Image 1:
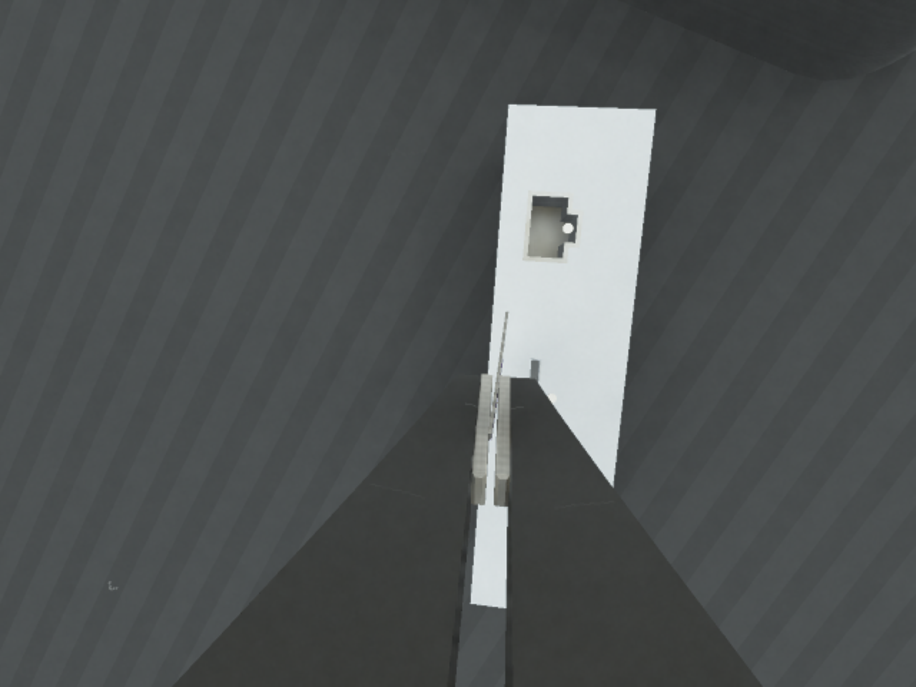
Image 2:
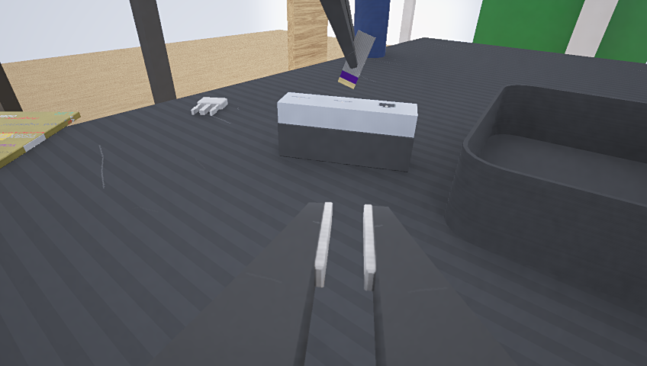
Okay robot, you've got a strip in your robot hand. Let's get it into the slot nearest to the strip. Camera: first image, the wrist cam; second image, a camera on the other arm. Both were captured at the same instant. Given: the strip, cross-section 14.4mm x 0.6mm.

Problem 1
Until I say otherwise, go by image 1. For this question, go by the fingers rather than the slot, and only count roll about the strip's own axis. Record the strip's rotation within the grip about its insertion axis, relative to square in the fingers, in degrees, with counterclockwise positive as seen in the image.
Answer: -5°
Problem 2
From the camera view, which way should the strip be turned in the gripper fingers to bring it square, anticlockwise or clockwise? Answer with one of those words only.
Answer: anticlockwise
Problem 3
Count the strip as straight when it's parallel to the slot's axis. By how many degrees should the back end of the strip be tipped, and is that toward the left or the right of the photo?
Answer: 2°, toward the left.
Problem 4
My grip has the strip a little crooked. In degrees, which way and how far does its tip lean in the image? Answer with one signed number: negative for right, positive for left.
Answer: 2°
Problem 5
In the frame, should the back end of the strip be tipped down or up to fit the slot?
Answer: down
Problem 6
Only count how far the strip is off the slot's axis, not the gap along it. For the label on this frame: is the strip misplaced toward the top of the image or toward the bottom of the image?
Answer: Top
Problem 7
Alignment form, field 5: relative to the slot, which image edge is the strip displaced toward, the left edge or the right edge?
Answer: Left edge
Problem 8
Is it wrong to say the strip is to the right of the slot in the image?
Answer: Yes
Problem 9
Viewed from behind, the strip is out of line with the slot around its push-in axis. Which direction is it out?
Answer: Clockwise
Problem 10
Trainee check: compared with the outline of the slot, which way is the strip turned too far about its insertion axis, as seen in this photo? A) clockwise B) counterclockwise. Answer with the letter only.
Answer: A
